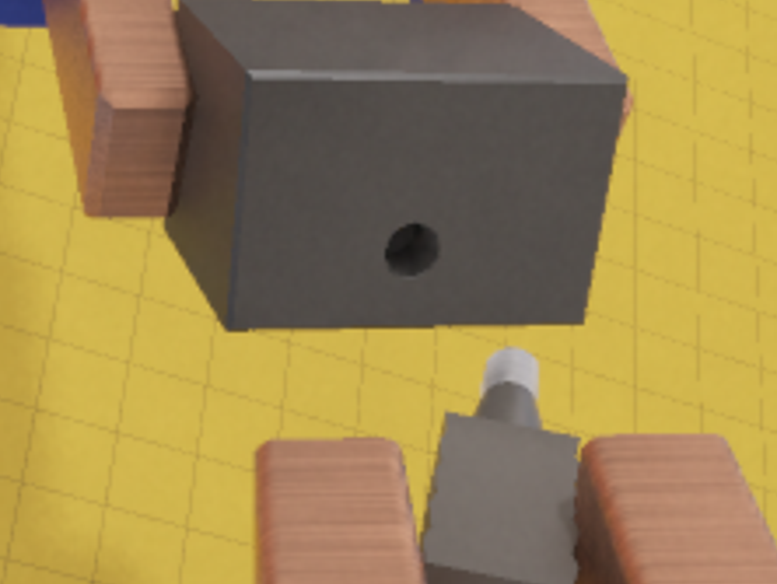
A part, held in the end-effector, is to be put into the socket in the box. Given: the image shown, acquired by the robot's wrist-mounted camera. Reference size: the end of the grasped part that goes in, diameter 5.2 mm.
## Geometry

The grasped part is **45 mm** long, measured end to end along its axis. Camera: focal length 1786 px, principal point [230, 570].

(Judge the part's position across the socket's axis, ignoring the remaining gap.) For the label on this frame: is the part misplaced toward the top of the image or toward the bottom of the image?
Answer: Bottom

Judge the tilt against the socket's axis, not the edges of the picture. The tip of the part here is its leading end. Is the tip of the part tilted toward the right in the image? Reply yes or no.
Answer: yes

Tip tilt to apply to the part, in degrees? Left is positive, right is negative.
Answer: +23°
